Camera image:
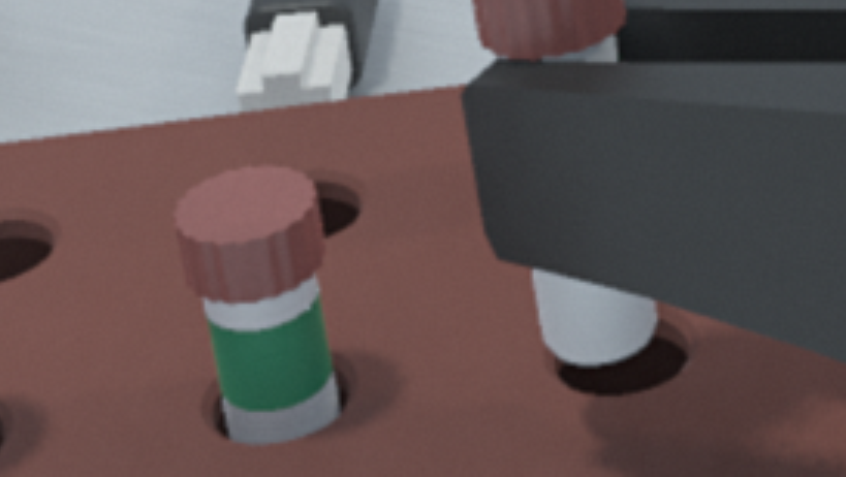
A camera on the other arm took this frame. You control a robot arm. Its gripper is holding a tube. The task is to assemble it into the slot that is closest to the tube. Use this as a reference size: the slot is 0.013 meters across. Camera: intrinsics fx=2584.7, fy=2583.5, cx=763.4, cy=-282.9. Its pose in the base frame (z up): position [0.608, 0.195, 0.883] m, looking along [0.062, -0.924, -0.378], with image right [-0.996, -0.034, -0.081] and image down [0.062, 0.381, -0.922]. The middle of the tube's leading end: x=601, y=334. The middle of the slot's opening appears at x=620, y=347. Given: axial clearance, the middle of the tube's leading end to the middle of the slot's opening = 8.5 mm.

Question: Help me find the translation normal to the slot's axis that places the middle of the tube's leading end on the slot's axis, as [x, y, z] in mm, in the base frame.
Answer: [-0.1, -9.7, 0.0]
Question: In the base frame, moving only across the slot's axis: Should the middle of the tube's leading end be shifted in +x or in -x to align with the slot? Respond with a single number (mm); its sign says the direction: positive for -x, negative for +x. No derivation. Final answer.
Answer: 0.1
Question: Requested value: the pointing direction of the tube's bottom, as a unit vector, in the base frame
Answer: [-0.04, 0.07, -1.00]
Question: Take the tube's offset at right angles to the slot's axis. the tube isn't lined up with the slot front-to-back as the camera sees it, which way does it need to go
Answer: back, away from the camera
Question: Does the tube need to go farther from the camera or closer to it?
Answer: Farther from the camera, by 9.6 mm.
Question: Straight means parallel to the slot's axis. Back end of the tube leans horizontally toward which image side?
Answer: Left
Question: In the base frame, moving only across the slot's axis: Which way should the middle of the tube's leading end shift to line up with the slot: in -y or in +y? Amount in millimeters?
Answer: -y, 9.7 mm
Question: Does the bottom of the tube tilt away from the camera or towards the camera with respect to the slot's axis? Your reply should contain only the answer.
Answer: Towards
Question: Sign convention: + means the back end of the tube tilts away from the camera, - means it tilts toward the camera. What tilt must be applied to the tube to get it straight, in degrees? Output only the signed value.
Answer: -4
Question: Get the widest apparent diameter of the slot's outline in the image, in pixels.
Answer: 137 px
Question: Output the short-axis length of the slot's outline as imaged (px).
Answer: 81 px
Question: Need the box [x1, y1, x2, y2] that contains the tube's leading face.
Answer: [550, 307, 652, 363]
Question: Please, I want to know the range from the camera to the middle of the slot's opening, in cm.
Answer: 25.4 cm
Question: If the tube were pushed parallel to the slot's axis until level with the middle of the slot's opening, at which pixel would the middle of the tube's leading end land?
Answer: x=611, y=412
